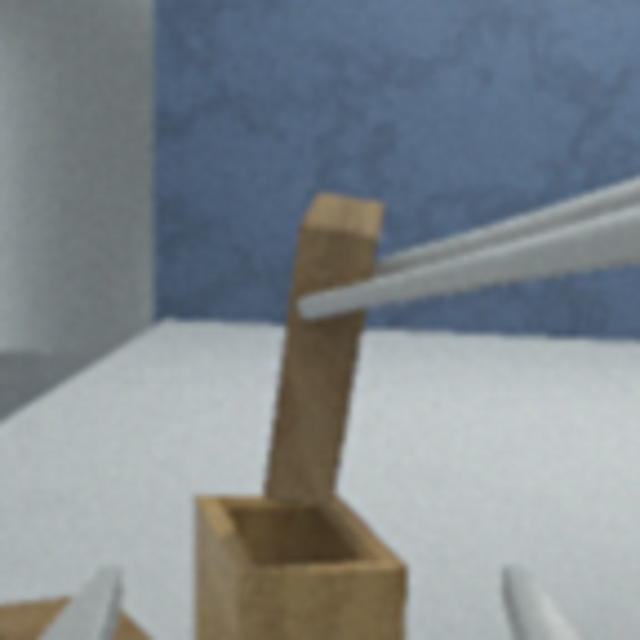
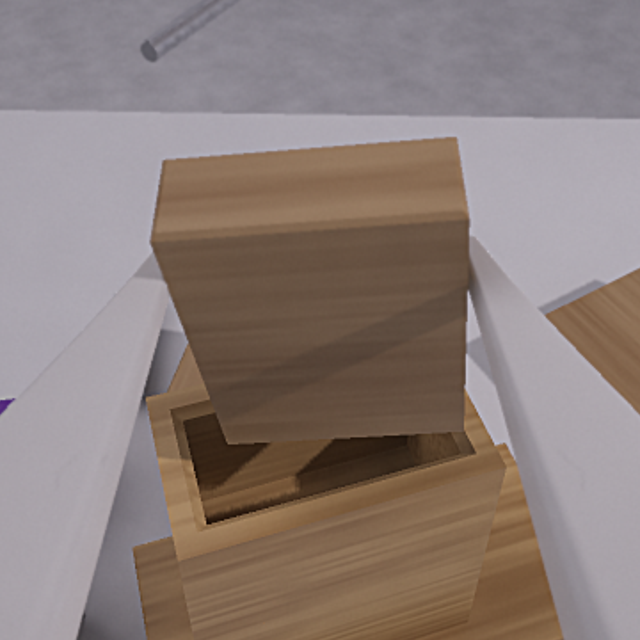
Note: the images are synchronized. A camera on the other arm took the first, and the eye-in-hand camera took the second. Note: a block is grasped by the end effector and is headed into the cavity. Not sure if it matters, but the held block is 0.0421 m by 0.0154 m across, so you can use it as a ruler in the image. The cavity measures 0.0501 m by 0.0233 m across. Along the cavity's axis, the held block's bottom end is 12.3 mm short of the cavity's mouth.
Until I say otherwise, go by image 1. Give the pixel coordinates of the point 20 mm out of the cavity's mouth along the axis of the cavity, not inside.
[295, 442]
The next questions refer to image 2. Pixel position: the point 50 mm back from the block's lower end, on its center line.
[314, 226]
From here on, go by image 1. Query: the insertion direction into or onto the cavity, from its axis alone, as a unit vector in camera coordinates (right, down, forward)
[-0.04, 0.96, 0.26]
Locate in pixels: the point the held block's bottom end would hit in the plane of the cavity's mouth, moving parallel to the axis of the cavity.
[303, 523]
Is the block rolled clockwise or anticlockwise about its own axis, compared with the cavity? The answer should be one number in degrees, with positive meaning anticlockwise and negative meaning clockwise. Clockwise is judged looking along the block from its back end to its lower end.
-17
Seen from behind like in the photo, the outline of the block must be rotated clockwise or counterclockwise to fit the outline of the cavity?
counterclockwise
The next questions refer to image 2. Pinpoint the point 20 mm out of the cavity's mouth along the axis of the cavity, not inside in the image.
[320, 366]
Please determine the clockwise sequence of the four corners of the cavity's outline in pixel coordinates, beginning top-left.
[181, 414], [417, 356], [462, 447], [205, 519]
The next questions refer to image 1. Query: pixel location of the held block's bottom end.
[305, 471]
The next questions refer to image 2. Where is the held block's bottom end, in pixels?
[344, 401]
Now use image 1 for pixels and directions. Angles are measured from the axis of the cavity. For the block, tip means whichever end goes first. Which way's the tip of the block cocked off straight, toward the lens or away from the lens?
Away
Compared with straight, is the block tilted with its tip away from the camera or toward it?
It's tilted with its tip away from the camera.
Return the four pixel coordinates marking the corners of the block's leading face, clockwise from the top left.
[285, 438], [341, 447], [328, 508], [265, 498]
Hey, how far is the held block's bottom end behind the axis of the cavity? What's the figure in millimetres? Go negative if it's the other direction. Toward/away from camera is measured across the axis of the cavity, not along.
4.2
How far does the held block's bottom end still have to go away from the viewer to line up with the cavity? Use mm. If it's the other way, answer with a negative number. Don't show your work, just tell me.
-4.2
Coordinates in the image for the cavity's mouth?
[293, 528]
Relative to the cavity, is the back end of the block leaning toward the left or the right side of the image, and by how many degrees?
Toward the right side, 6 degrees
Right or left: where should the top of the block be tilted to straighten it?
left
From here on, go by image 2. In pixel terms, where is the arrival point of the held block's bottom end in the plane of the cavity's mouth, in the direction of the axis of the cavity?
[342, 440]
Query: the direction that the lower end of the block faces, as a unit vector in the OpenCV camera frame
[0.10, 0.67, 0.73]
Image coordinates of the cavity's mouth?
[319, 431]
